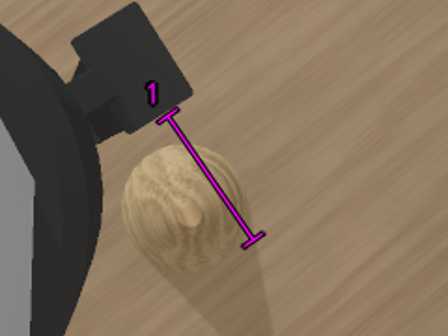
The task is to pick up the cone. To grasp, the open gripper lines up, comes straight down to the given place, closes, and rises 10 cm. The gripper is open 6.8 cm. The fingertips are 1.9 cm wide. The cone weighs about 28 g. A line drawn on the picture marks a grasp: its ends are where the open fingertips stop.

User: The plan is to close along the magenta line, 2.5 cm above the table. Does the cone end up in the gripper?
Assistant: No
